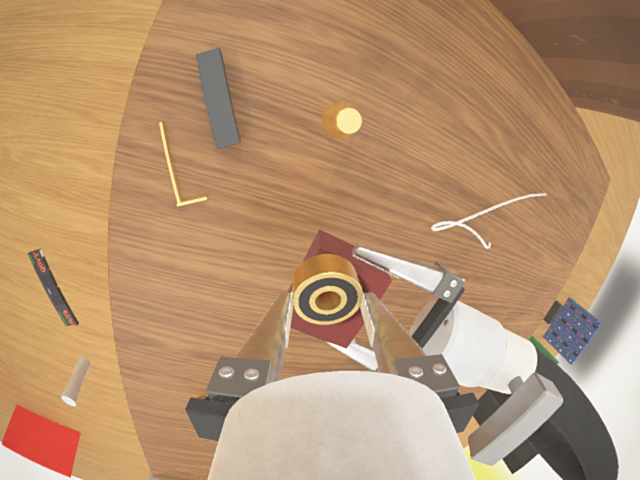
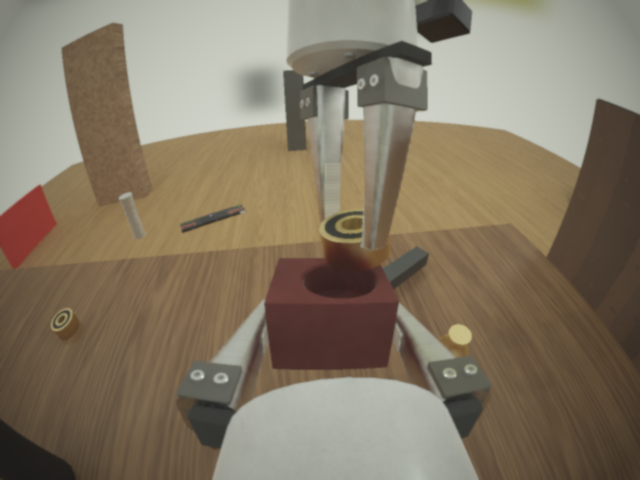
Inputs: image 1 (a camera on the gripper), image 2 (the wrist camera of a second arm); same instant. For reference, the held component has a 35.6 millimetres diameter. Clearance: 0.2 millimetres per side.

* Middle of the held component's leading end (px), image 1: [324, 281]
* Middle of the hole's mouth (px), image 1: [339, 298]
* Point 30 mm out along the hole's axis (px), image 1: [344, 327]
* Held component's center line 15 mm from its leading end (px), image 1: [328, 299]
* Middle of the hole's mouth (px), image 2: [339, 278]
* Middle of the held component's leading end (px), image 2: [356, 250]
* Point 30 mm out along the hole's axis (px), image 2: [341, 218]
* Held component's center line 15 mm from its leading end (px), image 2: [354, 225]
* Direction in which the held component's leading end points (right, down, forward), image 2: [0.15, 0.86, 0.49]
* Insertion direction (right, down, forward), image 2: [0.00, 0.94, 0.33]
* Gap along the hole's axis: 8.2 mm
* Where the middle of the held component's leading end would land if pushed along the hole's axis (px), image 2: [356, 264]
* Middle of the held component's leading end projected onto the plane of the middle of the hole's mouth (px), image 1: [324, 274]
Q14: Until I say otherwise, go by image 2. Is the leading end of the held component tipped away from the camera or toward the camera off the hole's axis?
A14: Away
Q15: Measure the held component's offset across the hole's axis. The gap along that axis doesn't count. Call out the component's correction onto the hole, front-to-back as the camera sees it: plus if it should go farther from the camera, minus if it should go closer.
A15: -16.6 mm
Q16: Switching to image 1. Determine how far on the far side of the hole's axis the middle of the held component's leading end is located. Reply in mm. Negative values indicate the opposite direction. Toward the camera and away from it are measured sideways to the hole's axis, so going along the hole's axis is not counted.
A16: -16.8
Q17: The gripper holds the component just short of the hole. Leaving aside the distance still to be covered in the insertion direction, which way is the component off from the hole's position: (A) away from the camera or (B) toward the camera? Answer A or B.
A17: B
